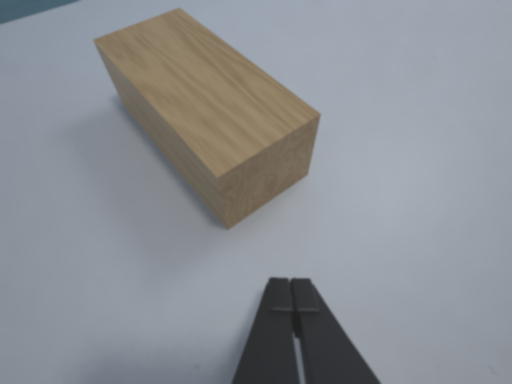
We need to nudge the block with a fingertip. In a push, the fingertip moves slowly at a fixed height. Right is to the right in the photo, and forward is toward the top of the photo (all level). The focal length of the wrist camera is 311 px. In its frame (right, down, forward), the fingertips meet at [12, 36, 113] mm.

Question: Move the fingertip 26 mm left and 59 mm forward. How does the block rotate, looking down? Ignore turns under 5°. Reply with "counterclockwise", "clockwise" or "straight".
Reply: straight
